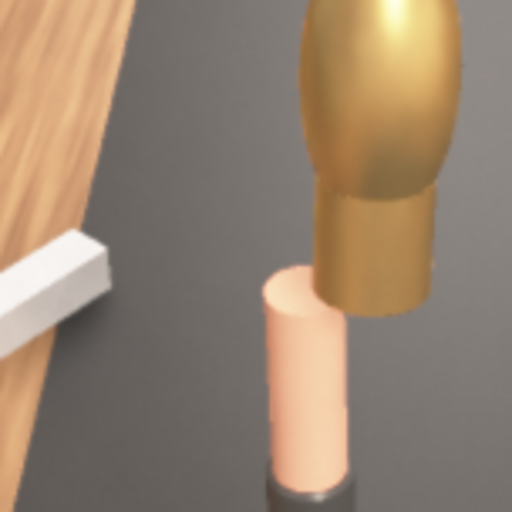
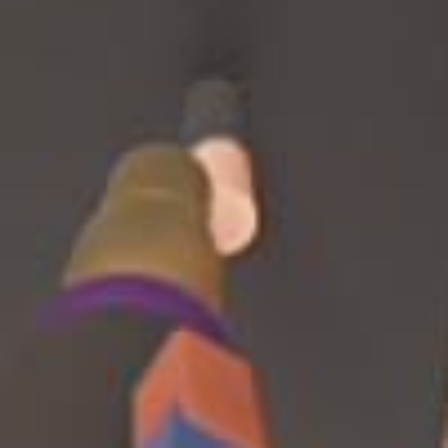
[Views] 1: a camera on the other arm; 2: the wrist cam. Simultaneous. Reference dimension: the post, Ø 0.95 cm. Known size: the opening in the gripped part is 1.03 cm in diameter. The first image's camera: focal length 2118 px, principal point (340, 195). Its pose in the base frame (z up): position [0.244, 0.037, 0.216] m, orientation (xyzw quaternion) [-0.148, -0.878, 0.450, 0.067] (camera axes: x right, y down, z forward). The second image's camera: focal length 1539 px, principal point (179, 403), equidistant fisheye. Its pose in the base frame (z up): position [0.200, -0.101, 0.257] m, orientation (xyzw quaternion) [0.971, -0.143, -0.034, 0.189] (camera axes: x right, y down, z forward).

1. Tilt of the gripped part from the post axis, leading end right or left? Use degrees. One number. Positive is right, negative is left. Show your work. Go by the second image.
Leading end at (161, 191)
50 mm back along its center line: (125, 387)
If it were straight, that would be at (149, 315)
The difference has a component of 25.0 px left
At about 9.91 px/mm, that's 25.0 / 9.91 = 2.5 mm
Its tail end leans asin(2.5 / 50) = 3° that way, so its leading end points right
Answer: +3

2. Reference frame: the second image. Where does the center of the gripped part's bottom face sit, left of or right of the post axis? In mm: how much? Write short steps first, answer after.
Leading end at (161, 191), post at (220, 220)
Gap along the axis ≈ 3.8 mm
Pushed straight on, it lands at (161, 184)
Its miss has a component of 59.0 px left
Scale that way ≈ 7.5 px/mm
Offset = 59.0 / 7.5 = 7.9 mm
Answer: 7.9 mm left

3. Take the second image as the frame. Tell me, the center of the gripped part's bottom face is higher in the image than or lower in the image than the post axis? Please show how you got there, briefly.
Leading end at (161, 191), post at (220, 220)
Gap along the axis ≈ 3.8 mm
Pushed straight on, it lands at (161, 184)
Its miss has a component of 35.2 px up in the image
Scale that way ≈ 7.24 px/mm
Offset = 35.2 / 7.24 = 4.9 mm
Answer: higher

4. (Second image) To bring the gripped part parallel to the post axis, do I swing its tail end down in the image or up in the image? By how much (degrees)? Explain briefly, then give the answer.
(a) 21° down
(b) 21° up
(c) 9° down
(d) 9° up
Leading end at (161, 191)
50 mm back along its center line: (125, 387)
If it were straight, that would be at (149, 315)
The difference has a component of 74.7 px down in the image
At about 9.3 px/mm, that's 74.7 / 9.3 = 8.0 mm
Its tail end leans asin(8.0 / 50) = 9° that way, so its leading end points up in the image
Answer: d
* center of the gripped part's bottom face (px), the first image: (371, 288)
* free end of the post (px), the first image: (304, 290)
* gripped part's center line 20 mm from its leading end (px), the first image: (377, 133)
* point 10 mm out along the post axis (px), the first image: (301, 223)
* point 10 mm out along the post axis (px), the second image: (221, 240)
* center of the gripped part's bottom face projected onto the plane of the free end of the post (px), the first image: (371, 314)
